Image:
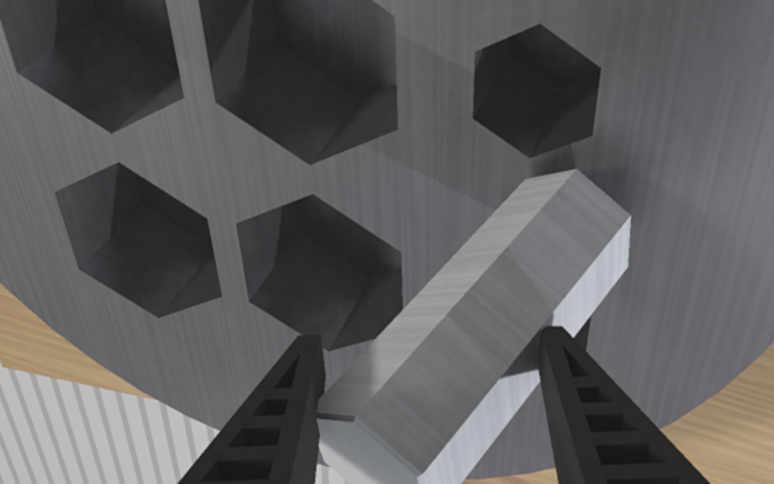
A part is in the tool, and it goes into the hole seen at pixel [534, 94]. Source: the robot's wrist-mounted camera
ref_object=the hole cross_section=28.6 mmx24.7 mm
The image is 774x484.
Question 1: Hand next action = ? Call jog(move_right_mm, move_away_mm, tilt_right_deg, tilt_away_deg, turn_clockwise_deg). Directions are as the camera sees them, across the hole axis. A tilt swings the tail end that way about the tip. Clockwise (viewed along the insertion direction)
jog(-17.1, -19.8, 17, -14, 3)
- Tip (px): [578, 220]
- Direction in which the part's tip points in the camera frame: [0.56, -0.65, 0.51]
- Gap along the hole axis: 6.7 mm
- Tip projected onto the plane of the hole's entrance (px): [583, 204]
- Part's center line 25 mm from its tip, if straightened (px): [556, 292]
